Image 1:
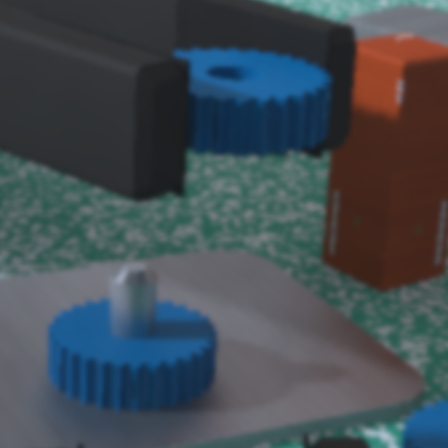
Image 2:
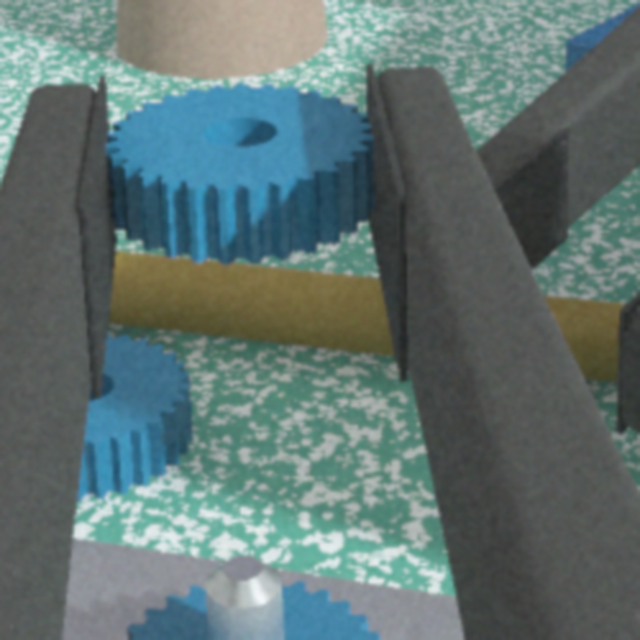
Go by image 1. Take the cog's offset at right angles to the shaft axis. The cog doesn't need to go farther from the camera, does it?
Yes, it does.

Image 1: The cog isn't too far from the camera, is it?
No, it isn't.

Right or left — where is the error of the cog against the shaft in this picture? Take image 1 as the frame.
Right

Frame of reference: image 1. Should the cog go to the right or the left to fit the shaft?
It should go to the left.

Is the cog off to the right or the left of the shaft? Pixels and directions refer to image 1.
It's off to the right.
